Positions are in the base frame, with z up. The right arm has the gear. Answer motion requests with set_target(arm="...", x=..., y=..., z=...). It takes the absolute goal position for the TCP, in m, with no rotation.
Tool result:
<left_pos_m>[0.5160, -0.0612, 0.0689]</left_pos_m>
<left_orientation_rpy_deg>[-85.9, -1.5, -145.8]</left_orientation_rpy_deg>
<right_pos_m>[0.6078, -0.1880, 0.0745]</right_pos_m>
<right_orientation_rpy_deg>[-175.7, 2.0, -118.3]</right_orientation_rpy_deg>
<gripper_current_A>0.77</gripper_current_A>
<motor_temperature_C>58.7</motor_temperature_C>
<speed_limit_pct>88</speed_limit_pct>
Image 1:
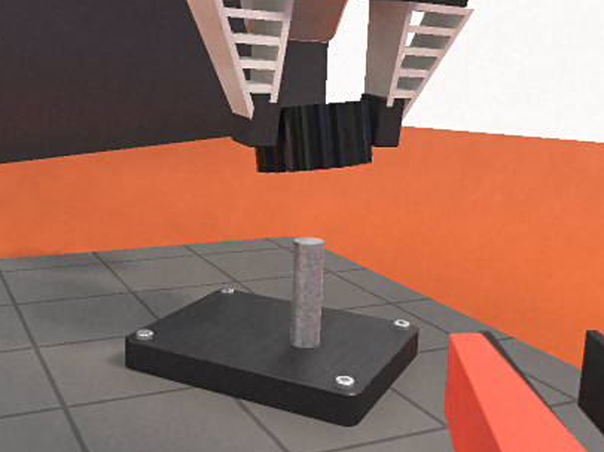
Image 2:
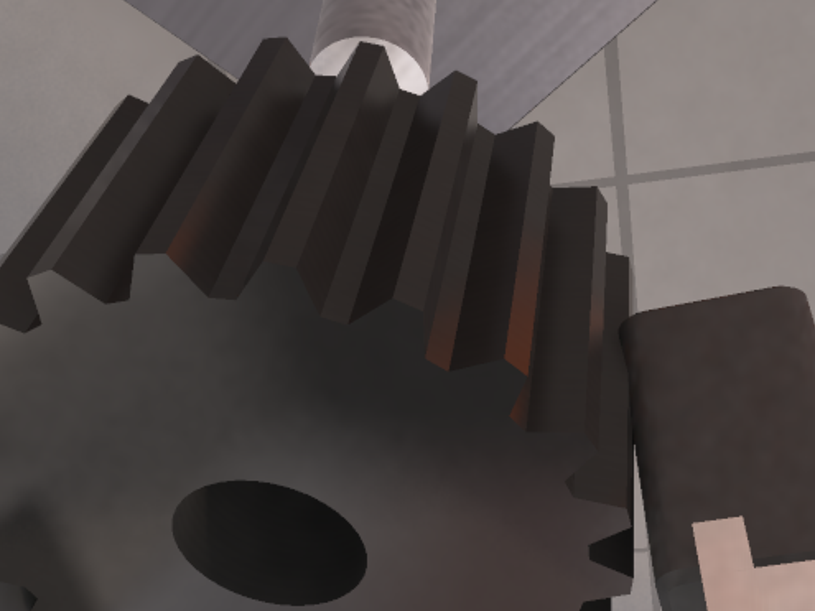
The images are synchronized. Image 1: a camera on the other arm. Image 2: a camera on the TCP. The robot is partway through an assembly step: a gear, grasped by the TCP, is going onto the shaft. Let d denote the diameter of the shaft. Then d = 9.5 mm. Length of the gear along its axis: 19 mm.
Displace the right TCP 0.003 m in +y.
set_target(arm="right", x=0.6078, y=-0.1850, z=0.0745)

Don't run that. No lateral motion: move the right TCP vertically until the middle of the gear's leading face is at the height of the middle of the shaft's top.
set_target(arm="right", x=0.6078, y=-0.1880, z=0.0510)
